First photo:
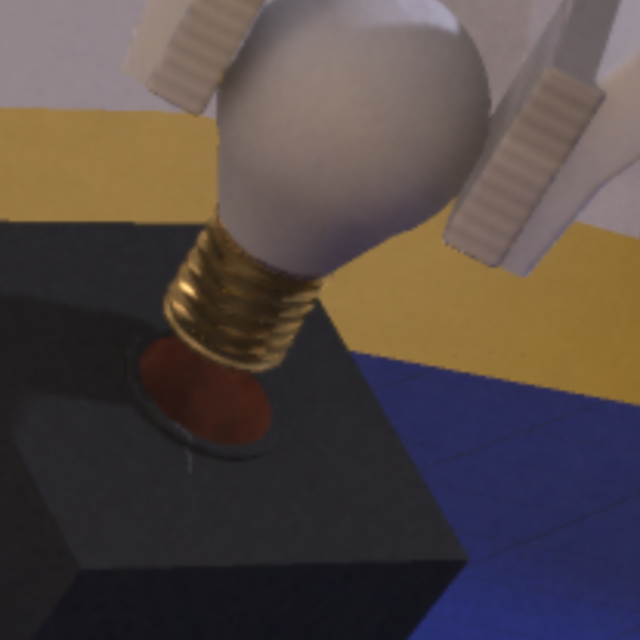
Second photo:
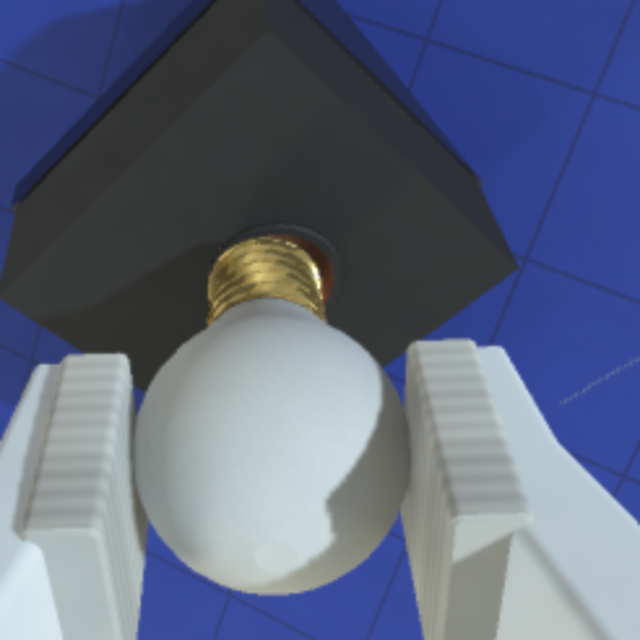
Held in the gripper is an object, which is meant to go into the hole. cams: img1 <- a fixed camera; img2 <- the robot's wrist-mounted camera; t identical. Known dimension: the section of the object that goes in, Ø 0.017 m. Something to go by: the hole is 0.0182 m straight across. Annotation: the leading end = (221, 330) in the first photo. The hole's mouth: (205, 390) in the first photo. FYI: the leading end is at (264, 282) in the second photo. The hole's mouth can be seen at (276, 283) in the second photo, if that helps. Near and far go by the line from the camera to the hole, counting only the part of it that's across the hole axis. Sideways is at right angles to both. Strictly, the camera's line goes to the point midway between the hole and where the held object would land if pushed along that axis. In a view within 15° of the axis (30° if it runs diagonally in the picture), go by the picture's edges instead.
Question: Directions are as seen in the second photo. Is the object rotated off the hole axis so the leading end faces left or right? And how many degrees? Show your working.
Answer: Leading end at (264, 282)
50 mm back along its center line: (274, 534)
If it were straight, that would be at (300, 554)
The difference has a component of 22.4 px left
At about 9.22 px/mm, that's 22.4 / 9.22 = 2.4 mm
Its tail end leans asin(2.4 / 50) = 3° that way, so its leading end points right
=> Right, 3°
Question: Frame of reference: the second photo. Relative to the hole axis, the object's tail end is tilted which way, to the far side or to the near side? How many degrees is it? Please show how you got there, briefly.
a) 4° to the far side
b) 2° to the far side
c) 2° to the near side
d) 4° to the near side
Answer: If it were straight, the object would be seen about 37° from end-on
It's seen about 33° from end-on
Its tail end leans 37 - 33 = 4° to the near side, so its leading end points to the far side
=> d
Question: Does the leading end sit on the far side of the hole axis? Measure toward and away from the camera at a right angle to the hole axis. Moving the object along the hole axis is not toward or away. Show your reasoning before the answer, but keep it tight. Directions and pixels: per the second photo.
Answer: The second photo: leading end at (264, 282), hole at (276, 283)
The first photo: leading end at (221, 330), hole at (205, 390)
Let g be the gap along the axis, d the offset away from the second photo's camera, and s the offset to the right in the second photo
s ≈ -1.8 mm
In the second photo it looks -0.3 mm out along the axis: 0.6 g + 0.8 d + 0.01 s = -0.3
In the first photo it looks 7.3 mm out along the axis: 0.8 g - 0.58 d + 0.12 s = 7.3
Solving: g = 5.9 mm, d = -4.8 mm
=> No
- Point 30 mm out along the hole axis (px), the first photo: (319, 228)
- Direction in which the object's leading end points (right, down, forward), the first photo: [-0.33, 0.73, 0.60]
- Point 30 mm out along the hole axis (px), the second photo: (296, 417)
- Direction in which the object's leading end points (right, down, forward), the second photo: [0.01, -0.57, 0.82]
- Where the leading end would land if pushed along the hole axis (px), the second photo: (261, 259)
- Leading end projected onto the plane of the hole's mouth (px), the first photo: (199, 361)
